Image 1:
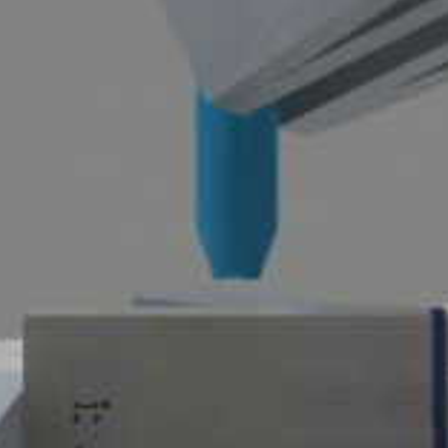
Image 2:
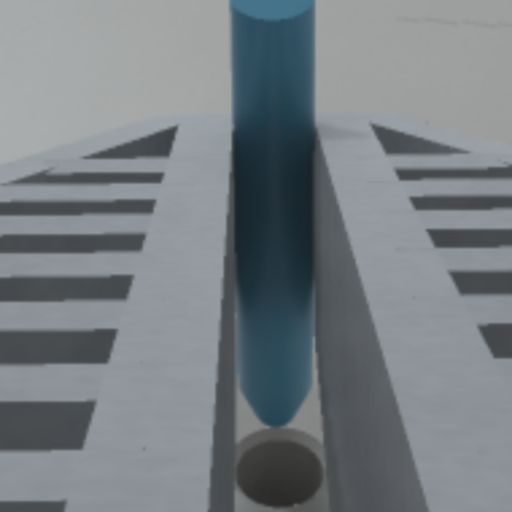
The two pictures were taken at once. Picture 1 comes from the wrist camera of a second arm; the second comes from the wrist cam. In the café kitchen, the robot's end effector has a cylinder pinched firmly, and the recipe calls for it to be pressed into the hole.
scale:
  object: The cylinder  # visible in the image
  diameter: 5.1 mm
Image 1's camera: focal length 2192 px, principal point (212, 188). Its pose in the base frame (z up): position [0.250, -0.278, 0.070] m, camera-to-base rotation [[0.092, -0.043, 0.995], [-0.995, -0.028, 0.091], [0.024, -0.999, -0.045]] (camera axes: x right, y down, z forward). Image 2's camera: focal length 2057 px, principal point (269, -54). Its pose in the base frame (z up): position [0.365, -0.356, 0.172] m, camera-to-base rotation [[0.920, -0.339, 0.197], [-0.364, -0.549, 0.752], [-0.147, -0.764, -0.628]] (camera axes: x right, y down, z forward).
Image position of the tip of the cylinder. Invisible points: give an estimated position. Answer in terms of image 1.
(236, 280)
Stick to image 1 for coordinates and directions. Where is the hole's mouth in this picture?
(282, 315)
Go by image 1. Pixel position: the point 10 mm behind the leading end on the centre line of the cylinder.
(237, 119)
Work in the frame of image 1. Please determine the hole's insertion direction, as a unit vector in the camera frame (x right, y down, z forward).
[0.00, 0.99, -0.13]
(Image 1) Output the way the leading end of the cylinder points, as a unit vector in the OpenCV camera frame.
[-0.01, 0.99, -0.12]
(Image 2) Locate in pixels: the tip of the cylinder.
(275, 411)
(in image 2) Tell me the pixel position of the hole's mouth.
(279, 467)
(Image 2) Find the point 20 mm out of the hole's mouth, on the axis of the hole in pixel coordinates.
(278, 248)
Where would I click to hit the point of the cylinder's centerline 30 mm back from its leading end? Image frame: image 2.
(273, 67)
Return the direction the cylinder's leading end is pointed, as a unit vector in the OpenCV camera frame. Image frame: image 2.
[0.01, 0.83, 0.56]
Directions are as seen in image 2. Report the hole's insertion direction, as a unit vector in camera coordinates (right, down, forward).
[0.00, 0.83, 0.56]
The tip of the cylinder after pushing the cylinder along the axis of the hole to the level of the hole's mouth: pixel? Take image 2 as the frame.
(275, 434)
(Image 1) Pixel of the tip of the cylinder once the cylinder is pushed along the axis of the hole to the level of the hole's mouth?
(236, 316)
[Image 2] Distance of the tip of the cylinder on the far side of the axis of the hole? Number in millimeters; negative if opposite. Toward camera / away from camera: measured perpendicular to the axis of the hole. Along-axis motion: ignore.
+3
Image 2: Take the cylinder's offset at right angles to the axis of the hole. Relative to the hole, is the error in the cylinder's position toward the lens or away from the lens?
Away from the lens
